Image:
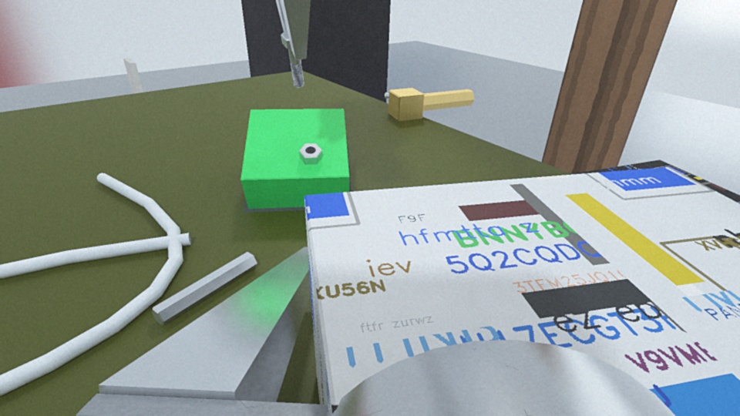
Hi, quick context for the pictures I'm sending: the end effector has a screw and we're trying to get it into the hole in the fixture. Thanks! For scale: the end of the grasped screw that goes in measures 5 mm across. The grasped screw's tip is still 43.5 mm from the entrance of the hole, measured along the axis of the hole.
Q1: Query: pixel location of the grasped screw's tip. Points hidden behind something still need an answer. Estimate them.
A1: [299, 84]

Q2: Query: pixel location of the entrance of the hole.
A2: [310, 150]

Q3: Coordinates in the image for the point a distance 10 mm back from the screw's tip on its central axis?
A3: [296, 67]

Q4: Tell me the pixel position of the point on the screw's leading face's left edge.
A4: [293, 84]

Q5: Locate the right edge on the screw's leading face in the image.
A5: [304, 84]

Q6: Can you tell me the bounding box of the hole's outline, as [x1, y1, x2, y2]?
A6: [305, 146, 315, 153]

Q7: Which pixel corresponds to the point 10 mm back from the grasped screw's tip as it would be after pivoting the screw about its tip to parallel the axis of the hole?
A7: [297, 65]

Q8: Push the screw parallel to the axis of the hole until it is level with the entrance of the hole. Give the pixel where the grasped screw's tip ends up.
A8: [305, 151]

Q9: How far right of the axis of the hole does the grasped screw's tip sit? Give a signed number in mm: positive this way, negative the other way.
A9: -3.1

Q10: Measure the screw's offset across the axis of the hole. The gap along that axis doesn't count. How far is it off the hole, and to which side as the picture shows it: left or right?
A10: 3.1 mm to the left
